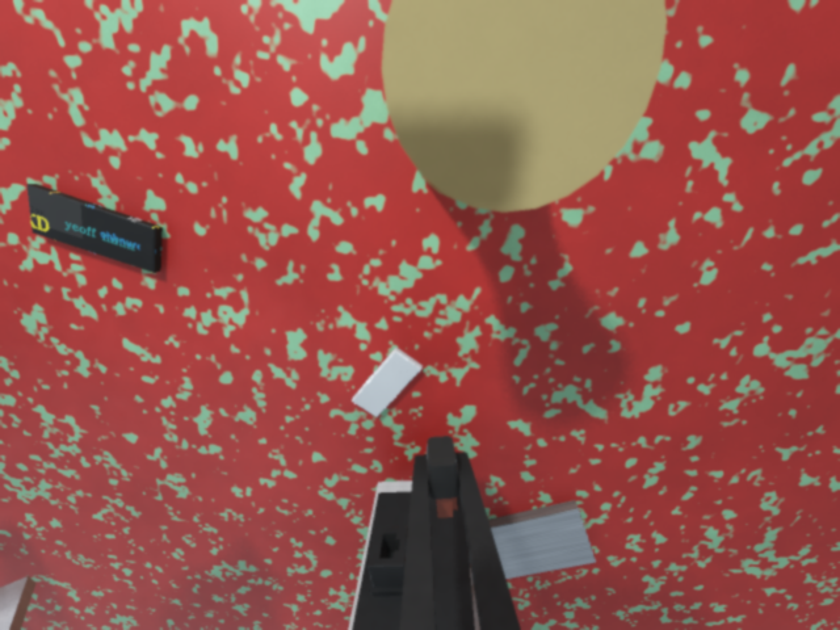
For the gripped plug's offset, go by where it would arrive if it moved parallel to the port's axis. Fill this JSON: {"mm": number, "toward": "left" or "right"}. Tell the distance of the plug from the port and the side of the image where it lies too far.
{"mm": 29, "toward": "right"}
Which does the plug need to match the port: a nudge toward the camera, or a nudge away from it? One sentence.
It needs a nudge away from the camera.
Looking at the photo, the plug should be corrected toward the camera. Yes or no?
No
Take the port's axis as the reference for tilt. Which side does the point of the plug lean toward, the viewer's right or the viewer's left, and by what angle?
The viewer's left, 2.9°
